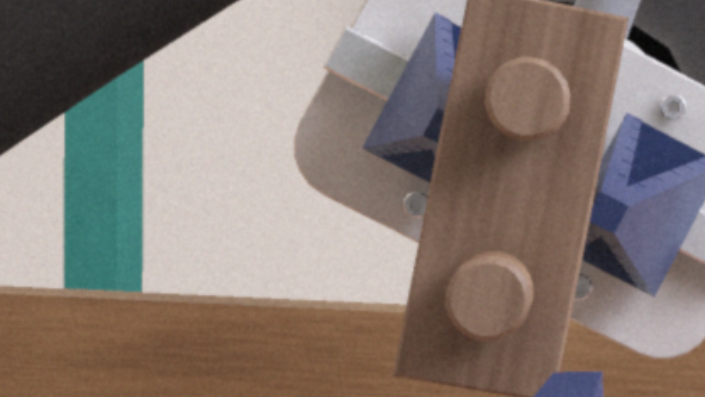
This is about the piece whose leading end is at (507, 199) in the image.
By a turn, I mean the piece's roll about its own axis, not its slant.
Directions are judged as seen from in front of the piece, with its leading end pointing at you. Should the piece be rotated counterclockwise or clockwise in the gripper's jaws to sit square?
clockwise
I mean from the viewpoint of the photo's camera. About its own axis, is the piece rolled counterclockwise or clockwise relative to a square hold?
counterclockwise
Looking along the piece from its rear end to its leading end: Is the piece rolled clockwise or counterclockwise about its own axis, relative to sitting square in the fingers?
clockwise
